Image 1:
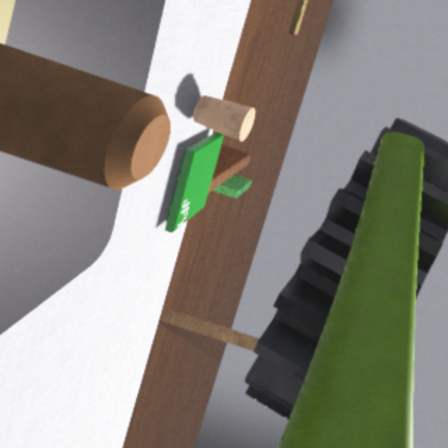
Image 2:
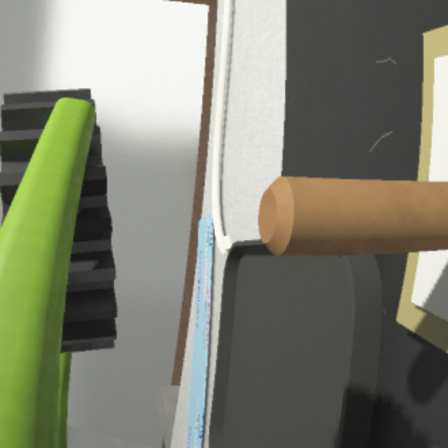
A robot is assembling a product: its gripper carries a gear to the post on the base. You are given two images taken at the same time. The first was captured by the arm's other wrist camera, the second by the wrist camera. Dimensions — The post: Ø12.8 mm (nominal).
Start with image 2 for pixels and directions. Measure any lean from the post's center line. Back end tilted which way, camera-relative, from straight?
Toward the camera.
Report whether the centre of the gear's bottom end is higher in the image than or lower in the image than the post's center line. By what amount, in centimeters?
0.20 cm lower
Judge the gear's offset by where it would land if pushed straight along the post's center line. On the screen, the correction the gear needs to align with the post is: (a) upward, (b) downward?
(a) upward
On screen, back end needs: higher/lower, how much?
Higher, 10°
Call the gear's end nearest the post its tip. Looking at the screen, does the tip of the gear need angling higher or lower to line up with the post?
Lower
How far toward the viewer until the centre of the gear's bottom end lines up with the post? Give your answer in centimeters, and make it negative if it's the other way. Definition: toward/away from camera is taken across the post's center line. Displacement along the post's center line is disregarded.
-0.41
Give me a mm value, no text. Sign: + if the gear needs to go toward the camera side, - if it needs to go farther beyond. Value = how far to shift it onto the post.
-4.1
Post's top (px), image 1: (152, 147)
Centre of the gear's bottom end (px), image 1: (335, 247)
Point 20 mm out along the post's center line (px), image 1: (299, 196)
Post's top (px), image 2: (266, 215)
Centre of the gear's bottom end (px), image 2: (97, 218)
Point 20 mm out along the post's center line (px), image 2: (141, 208)
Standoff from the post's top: 2.65 cm
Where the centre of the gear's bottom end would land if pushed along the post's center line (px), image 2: (275, 228)
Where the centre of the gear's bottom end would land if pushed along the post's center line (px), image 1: (138, 181)
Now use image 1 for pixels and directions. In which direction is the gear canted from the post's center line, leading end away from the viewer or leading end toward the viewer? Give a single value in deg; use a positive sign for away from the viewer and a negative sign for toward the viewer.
6
